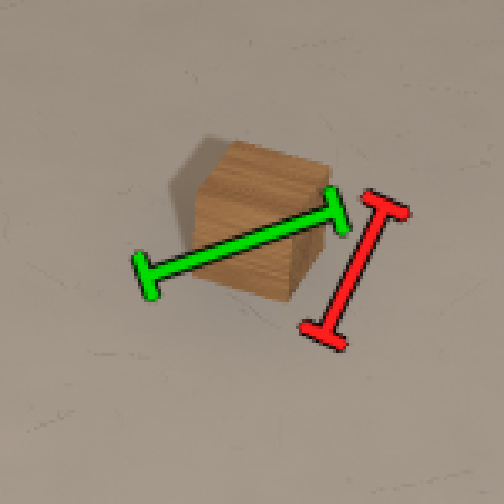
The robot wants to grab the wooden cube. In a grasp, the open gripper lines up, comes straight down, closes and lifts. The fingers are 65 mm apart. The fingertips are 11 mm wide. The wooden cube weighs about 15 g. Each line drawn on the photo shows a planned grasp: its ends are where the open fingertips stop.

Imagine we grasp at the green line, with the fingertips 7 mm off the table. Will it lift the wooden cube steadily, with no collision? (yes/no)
yes
